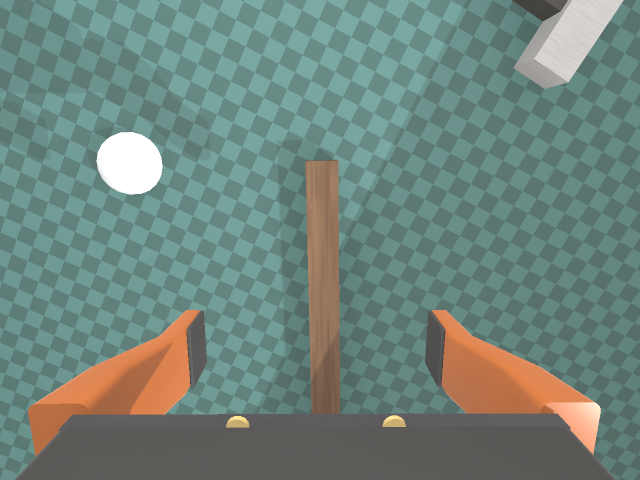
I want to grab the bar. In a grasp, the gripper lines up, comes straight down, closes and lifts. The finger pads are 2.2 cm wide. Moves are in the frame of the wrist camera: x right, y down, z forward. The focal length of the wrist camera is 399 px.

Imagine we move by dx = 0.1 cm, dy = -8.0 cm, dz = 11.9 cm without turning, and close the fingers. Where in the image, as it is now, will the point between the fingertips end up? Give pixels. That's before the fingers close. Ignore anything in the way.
(319, 178)

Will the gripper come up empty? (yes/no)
no

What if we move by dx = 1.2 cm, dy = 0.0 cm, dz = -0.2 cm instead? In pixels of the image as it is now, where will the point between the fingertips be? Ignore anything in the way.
(346, 337)

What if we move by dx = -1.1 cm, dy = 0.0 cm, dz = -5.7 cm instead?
(268, 392)
